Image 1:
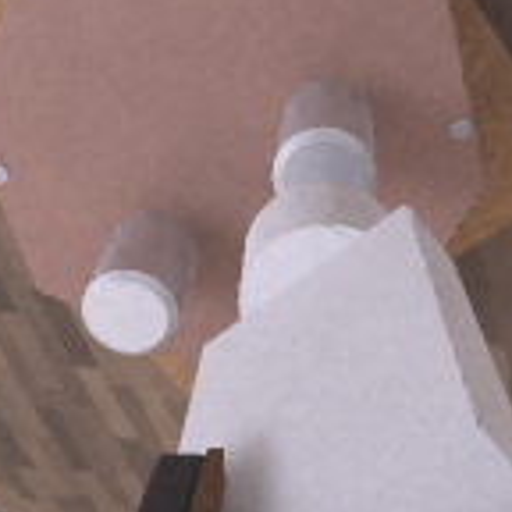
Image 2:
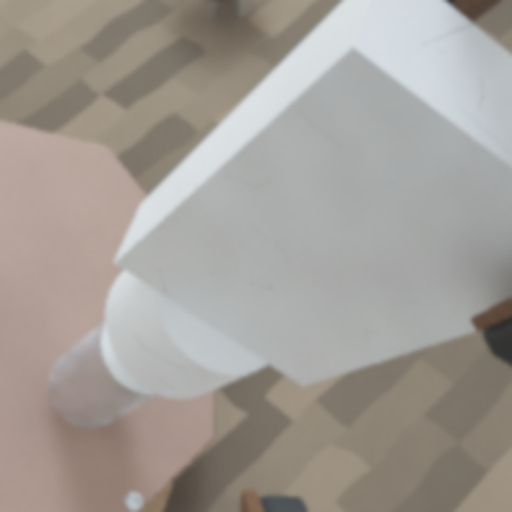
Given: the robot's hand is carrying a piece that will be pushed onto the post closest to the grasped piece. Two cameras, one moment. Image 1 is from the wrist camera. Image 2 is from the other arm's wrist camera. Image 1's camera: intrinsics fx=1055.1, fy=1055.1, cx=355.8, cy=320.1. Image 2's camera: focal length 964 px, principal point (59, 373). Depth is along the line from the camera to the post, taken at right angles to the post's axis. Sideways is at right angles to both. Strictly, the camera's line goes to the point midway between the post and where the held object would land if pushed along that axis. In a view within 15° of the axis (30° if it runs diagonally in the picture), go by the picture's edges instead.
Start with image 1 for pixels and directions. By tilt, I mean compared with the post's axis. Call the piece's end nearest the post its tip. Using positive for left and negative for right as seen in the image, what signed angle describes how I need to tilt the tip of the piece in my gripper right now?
-3°
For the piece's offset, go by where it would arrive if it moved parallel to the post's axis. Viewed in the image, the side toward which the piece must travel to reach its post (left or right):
Left
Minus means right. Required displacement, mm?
1.2 mm
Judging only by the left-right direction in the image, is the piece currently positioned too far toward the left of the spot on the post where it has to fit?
No
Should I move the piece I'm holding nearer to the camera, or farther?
I should move it nearer.
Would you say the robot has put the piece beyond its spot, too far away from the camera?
Yes
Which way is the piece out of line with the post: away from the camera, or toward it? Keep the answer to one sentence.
It is out of line away from the camera.
